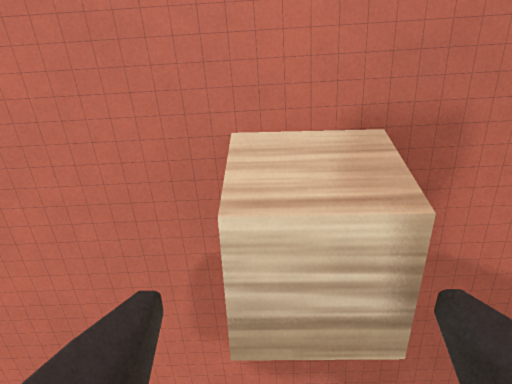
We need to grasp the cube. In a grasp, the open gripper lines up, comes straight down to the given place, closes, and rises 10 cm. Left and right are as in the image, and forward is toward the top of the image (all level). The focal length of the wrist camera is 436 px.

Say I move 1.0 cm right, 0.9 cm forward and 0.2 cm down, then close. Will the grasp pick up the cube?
Yes

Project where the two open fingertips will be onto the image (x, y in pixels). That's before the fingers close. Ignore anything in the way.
[190, 278] and [471, 277]

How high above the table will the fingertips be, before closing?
5.3 cm

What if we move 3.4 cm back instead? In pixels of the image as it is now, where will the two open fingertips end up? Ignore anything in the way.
[172, 370] and [416, 370]

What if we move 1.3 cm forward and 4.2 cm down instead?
[180, 200] and [406, 198]

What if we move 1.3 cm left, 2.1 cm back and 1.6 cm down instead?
[143, 312] and [375, 311]

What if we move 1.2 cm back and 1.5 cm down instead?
[173, 297] and [415, 296]

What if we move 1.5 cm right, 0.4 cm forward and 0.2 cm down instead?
[209, 289] and [483, 288]

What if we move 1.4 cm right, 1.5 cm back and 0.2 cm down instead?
[208, 330] and [465, 330]
